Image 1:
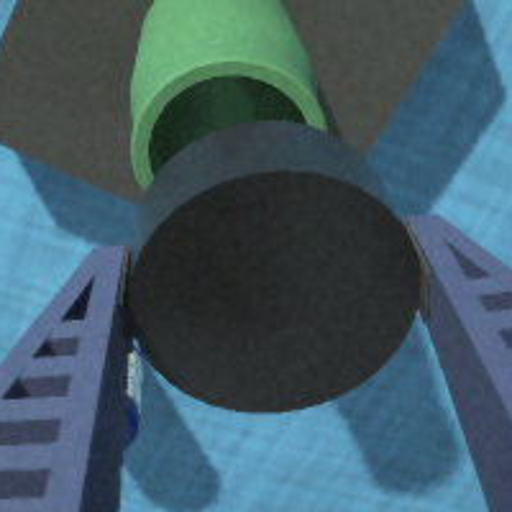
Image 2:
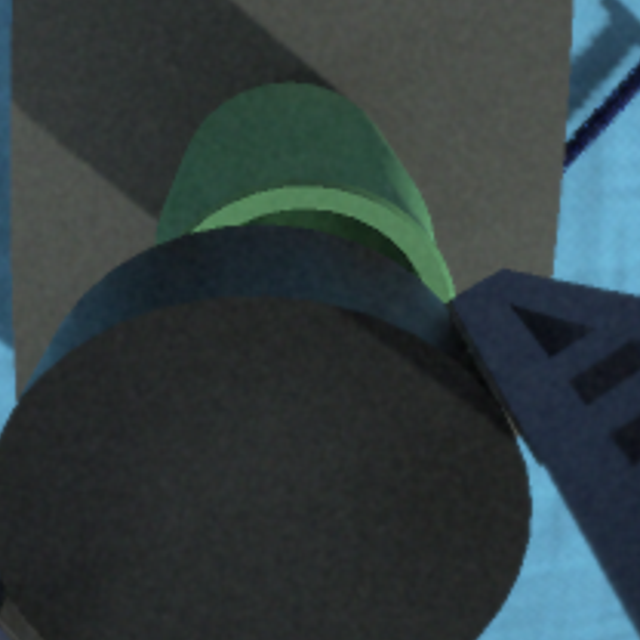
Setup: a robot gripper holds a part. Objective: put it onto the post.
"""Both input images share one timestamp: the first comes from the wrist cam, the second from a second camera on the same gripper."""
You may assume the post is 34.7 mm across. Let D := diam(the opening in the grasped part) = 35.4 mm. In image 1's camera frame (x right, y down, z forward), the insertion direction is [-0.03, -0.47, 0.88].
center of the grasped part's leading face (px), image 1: (264,241)
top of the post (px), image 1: (230,153)
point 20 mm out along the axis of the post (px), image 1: (237,208)
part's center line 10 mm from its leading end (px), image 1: (271,279)
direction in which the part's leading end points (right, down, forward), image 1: [-0.05, -0.47, 0.88]
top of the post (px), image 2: (302,332)
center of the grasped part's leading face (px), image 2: (260,436)
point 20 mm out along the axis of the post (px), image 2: (310,415)
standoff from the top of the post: 25 mm
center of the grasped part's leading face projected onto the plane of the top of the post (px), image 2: (261,325)
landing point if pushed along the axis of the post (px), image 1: (251,166)
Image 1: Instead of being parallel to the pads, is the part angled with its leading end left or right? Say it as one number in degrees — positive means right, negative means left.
-1
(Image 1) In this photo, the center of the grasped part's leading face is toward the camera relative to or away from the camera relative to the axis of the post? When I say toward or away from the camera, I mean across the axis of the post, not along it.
away
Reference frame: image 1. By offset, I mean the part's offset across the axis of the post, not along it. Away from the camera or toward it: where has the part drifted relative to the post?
Away from it
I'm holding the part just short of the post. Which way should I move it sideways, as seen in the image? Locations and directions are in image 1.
Left.
